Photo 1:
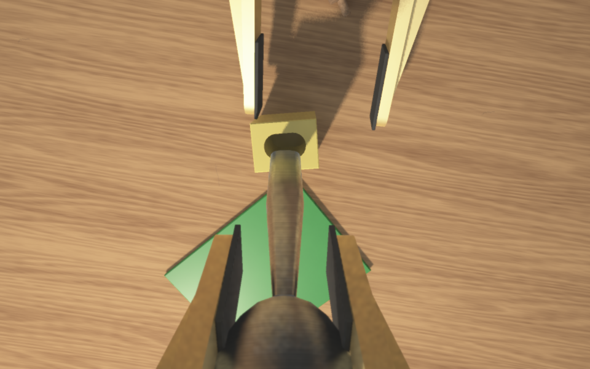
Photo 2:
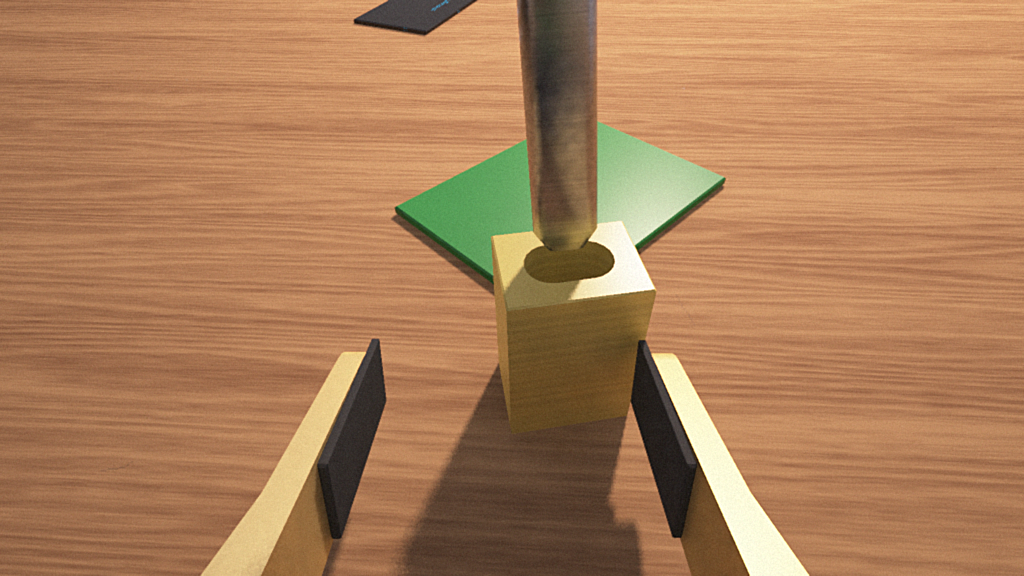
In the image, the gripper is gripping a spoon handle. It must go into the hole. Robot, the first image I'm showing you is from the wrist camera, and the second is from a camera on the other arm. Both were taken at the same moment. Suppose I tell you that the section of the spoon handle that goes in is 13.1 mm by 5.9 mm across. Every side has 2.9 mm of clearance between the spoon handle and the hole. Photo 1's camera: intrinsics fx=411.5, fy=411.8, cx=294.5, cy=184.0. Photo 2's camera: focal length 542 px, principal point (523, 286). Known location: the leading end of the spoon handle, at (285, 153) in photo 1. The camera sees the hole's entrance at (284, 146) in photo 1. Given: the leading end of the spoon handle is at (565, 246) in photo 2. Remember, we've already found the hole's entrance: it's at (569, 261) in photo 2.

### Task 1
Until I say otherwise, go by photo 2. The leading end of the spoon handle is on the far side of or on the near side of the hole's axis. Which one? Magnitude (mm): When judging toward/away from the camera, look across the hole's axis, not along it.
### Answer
Far side, 3.1 mm

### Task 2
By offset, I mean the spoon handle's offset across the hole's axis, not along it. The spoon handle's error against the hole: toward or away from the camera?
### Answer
Away

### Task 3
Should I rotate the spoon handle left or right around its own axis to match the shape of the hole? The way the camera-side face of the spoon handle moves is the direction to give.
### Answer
Right

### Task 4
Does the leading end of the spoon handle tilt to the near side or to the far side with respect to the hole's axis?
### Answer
Near side

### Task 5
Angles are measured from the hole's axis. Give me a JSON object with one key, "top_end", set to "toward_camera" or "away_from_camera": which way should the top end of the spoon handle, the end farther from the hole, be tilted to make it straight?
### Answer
{"top_end": "toward_camera"}

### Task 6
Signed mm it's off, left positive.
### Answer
0.9 mm

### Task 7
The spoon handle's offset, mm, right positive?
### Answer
-0.9 mm
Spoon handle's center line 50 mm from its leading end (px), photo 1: (285, 209)
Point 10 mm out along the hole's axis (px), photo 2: (572, 222)
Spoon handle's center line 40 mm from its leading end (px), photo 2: (558, 36)
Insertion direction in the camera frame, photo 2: [0.01, 0.71, 0.70]
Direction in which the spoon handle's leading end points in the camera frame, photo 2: [0.07, 0.84, 0.54]
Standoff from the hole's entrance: 1.3 mm
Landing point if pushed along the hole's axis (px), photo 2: (565, 250)
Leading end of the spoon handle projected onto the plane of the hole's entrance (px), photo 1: (285, 153)
